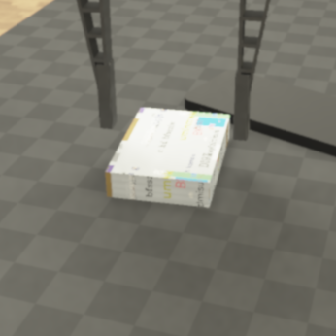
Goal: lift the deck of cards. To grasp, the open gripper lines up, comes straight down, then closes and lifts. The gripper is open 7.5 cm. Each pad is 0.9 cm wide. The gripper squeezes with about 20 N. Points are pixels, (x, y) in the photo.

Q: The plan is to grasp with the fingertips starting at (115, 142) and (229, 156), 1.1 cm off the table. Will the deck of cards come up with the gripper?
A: Yes
